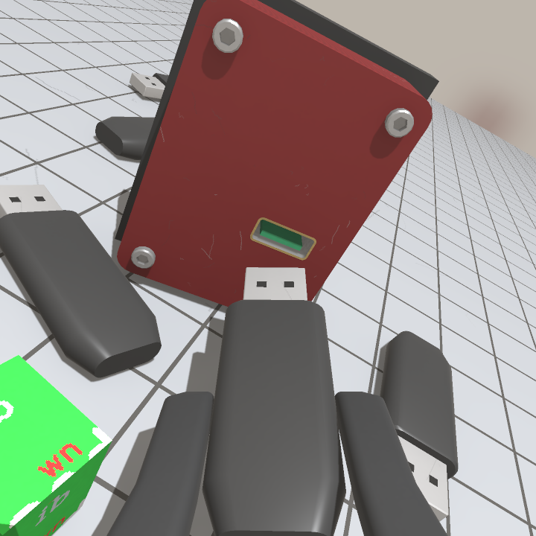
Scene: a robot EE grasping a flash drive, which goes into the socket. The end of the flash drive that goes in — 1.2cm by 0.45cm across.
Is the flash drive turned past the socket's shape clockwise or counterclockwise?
counterclockwise

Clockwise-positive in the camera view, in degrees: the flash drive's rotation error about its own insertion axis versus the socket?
-25.2°

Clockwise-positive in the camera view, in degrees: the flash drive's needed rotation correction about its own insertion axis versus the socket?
25.2°

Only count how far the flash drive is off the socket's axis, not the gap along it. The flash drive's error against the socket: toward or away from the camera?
Away

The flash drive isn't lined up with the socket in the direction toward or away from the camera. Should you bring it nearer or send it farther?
Nearer

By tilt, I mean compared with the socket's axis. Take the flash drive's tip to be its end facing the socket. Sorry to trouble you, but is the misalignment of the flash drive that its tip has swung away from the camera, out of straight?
No

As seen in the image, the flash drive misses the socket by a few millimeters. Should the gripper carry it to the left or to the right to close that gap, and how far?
To the right, 1.9 mm
